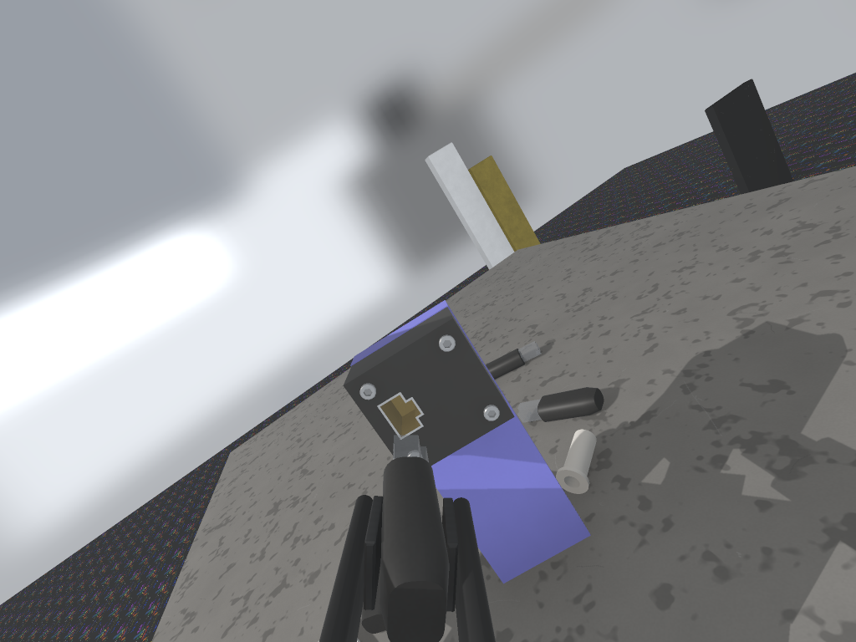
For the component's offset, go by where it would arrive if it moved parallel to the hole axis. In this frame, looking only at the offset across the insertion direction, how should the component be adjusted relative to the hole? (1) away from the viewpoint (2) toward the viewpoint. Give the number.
2
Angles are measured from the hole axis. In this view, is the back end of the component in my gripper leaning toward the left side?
No
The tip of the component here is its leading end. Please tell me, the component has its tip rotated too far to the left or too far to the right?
Too far to the left.
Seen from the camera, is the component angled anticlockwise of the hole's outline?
No
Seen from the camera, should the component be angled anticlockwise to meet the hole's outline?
Yes
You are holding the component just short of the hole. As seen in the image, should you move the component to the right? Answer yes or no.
No
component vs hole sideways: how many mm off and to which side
2 mm, right
